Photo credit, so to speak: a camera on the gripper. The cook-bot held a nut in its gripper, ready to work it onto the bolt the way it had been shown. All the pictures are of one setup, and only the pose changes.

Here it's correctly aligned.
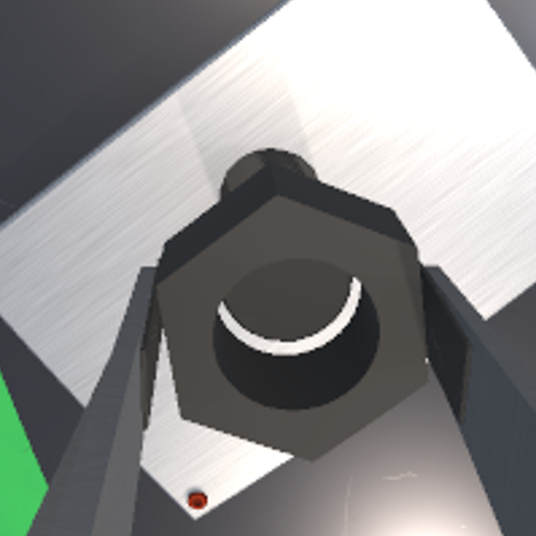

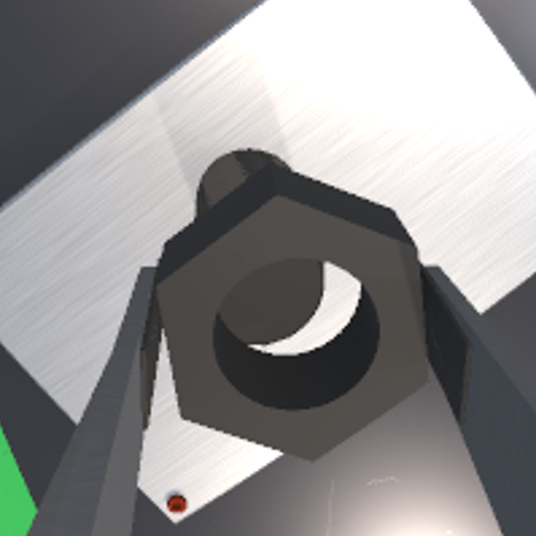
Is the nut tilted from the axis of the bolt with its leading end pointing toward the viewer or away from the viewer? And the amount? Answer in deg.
0 degrees

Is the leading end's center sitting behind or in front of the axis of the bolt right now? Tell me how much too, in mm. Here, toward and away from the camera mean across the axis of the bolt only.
1.3 mm behind

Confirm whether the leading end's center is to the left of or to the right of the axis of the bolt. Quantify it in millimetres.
5.0 mm right

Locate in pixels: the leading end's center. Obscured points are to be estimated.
[287, 287]

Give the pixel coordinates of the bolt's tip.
[257, 285]

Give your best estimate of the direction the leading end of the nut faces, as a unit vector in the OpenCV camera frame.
[0.00, -0.19, 0.98]

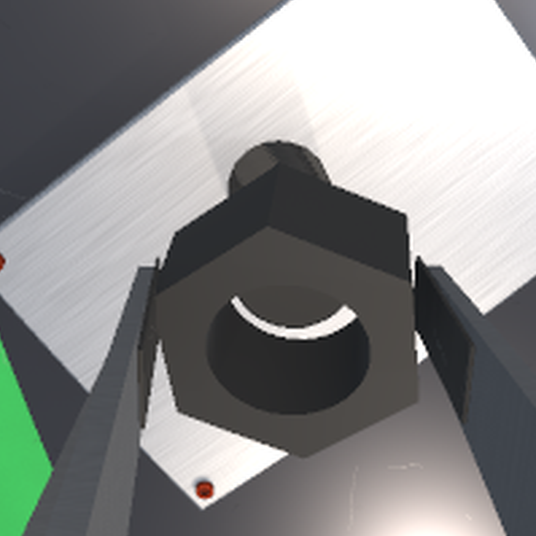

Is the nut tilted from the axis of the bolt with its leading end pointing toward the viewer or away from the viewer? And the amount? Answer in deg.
11 degrees toward

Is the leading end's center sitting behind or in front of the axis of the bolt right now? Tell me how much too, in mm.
0.3 mm in front

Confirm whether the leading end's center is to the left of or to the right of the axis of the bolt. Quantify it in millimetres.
0.1 mm left

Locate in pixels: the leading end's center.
[297, 279]

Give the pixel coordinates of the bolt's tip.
[295, 269]

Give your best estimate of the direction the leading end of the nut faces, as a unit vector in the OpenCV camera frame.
[0.14, -0.40, 0.91]

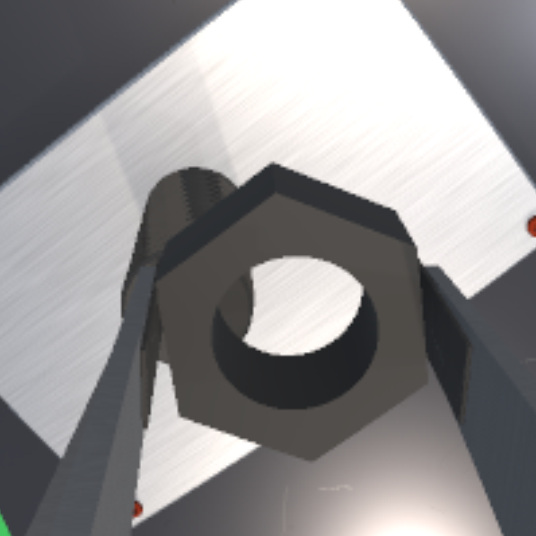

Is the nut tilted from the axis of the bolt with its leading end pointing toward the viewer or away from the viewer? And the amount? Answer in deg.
2 degrees away

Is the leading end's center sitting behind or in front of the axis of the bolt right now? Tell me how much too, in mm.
4.6 mm in front

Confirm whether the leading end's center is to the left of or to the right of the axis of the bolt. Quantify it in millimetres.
17.7 mm right

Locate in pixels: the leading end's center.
[289, 288]

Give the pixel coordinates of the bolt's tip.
[186, 310]

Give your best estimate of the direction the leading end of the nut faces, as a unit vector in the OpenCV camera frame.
[0.02, -0.17, 0.98]

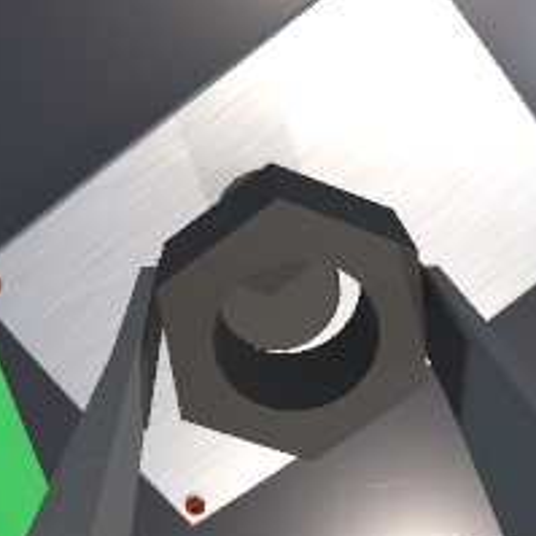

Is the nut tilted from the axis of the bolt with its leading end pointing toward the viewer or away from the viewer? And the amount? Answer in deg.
3 degrees toward

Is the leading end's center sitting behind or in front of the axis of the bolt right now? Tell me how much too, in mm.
5.5 mm in front

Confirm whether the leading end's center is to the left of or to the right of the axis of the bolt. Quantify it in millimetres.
1.8 mm right

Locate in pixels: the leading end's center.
[287, 287]

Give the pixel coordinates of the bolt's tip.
[278, 294]

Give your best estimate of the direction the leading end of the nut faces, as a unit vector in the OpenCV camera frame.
[-0.01, -0.21, 0.98]

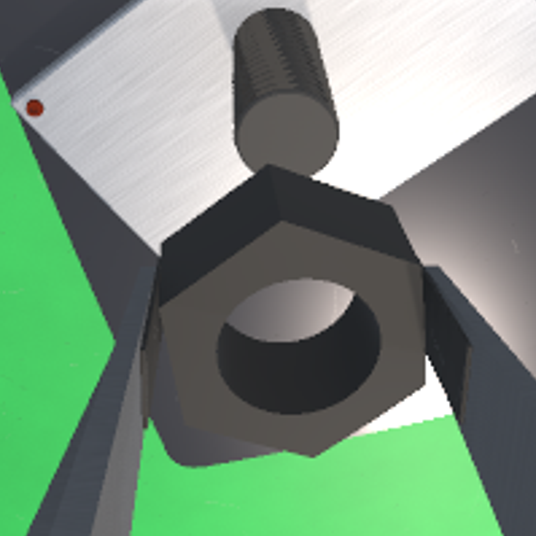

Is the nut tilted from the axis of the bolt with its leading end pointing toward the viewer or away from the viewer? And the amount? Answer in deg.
5 degrees away

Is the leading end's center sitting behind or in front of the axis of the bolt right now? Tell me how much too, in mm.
1.2 mm in front

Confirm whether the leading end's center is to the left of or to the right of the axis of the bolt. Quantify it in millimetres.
3.7 mm left

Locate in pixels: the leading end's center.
[284, 281]

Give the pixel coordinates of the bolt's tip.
[287, 138]

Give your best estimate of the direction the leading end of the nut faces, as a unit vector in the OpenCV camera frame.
[-0.05, -0.35, 0.93]

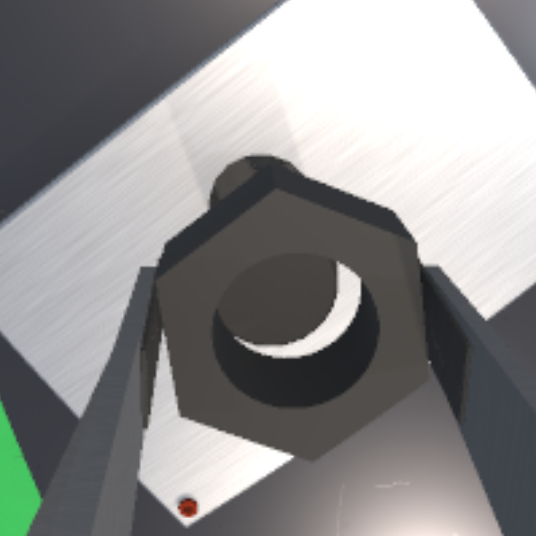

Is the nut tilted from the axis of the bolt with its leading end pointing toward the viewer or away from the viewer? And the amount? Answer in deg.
2 degrees away

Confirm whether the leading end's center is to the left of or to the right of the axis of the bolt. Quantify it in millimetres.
2.6 mm right

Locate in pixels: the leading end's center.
[288, 289]

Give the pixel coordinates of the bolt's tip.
[272, 286]

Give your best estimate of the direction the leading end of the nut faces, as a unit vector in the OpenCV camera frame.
[0.01, -0.14, 0.99]

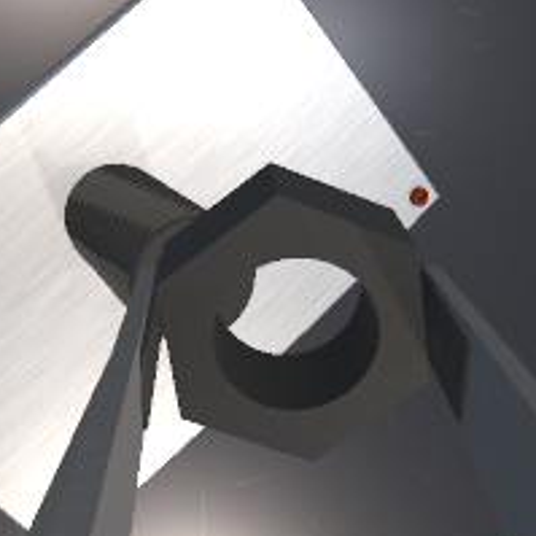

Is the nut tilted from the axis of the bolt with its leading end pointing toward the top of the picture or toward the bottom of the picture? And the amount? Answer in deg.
3 degrees up

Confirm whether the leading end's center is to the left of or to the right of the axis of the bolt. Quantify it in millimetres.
13.3 mm right

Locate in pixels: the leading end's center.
[287, 287]

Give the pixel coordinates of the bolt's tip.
[195, 281]

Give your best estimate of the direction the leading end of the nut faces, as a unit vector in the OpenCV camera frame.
[0.00, -0.19, 0.98]
